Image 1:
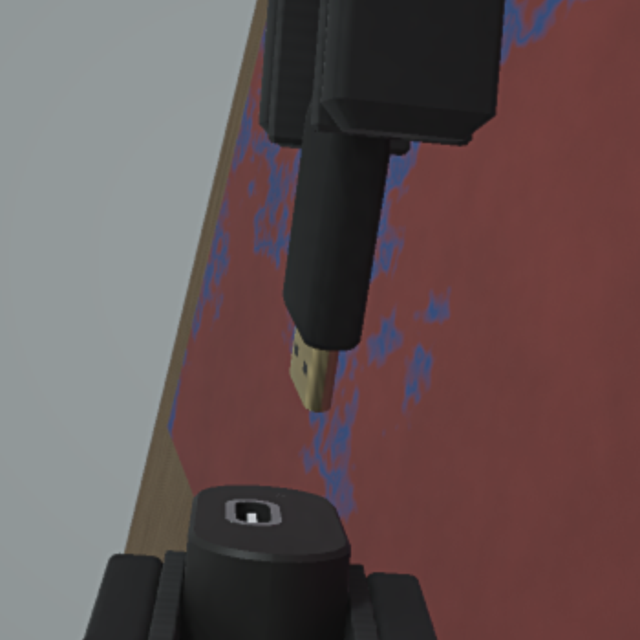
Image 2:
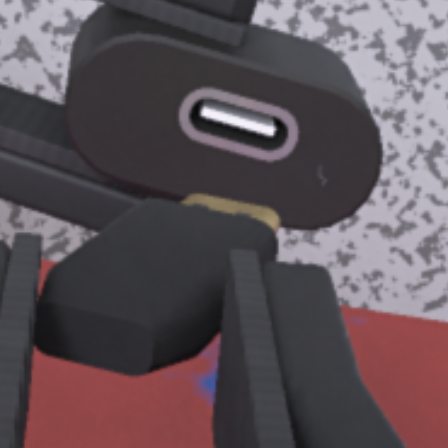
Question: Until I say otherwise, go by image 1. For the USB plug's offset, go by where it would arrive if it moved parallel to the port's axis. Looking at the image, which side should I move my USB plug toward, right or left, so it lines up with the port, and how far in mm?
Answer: Left, 4.3 mm
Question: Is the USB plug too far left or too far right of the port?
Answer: right
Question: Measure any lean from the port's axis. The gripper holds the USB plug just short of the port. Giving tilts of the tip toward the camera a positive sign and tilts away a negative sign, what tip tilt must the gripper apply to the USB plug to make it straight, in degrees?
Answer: +21°
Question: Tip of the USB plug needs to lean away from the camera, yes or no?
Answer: No
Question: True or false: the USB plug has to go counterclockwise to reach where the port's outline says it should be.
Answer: False.
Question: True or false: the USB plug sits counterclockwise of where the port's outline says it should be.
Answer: True.
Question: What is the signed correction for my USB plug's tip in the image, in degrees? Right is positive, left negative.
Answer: 3°
